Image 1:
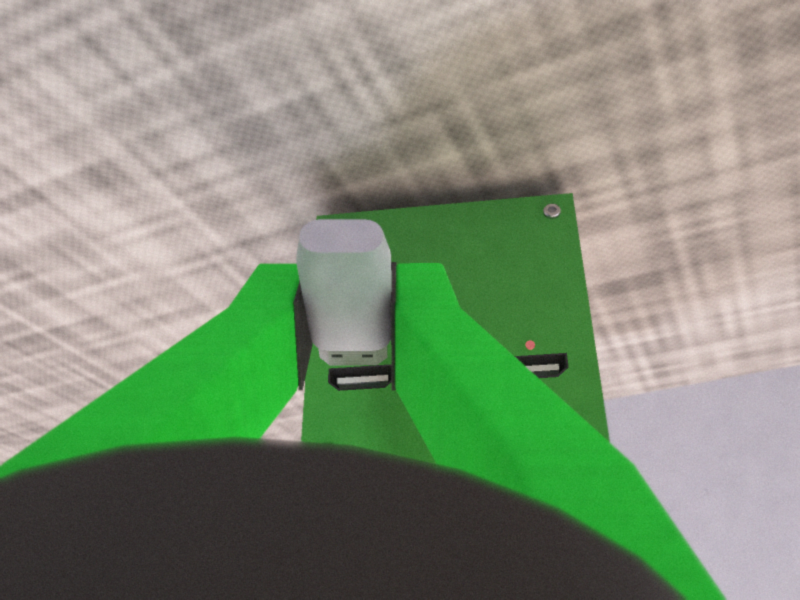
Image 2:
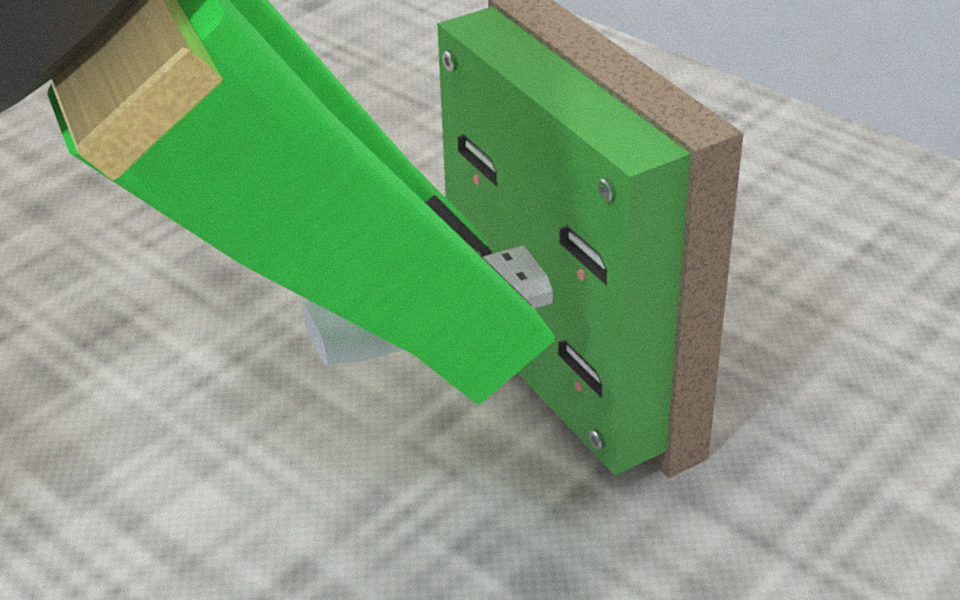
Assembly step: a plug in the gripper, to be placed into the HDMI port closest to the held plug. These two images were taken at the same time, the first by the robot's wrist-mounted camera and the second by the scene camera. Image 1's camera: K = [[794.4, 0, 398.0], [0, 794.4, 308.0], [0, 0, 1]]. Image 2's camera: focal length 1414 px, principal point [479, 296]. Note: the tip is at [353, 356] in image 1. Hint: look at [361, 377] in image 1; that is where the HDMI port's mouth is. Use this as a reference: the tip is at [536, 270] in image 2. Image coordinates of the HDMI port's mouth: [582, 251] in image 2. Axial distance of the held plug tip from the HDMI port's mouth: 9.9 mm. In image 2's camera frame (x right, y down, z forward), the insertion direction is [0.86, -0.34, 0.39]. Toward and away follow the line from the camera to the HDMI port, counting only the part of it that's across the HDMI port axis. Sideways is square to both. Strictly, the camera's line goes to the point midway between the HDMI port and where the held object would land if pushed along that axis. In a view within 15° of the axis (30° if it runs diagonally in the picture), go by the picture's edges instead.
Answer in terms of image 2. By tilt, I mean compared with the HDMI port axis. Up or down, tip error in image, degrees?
Down 5°
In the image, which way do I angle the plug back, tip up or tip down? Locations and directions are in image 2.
Tip up
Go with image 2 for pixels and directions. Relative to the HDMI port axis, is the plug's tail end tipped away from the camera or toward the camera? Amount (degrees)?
6° away
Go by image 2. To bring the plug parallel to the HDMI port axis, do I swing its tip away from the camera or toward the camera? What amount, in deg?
6° away
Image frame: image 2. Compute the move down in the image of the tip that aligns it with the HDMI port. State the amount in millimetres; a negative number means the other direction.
0.0
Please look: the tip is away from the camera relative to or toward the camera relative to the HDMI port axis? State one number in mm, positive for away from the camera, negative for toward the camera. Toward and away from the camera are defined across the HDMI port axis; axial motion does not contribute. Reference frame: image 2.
0.0
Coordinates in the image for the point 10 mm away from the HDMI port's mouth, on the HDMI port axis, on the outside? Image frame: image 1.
[353, 356]
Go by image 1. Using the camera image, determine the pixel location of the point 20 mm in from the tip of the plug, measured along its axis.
[348, 305]
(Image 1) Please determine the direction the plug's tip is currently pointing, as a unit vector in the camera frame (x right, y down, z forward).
[0.00, 0.53, 0.85]
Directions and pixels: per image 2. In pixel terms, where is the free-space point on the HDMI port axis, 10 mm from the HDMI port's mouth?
[536, 270]
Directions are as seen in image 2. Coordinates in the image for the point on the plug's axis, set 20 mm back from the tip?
[431, 300]
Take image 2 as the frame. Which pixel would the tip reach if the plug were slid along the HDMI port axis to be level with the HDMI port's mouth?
[582, 251]
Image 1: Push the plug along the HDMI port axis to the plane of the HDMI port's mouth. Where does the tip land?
[362, 377]
